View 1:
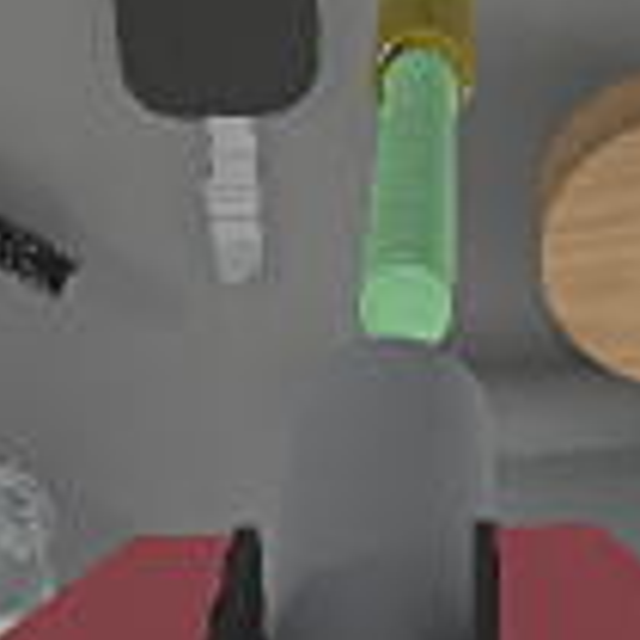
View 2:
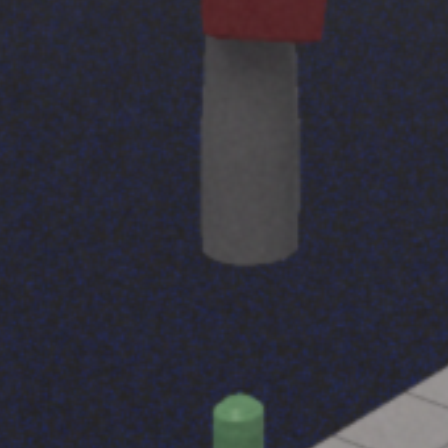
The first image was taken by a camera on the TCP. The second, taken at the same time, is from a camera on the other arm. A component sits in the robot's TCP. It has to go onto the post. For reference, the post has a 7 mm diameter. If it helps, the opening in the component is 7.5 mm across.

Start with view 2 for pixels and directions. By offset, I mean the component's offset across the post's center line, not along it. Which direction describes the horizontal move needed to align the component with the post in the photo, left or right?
Left
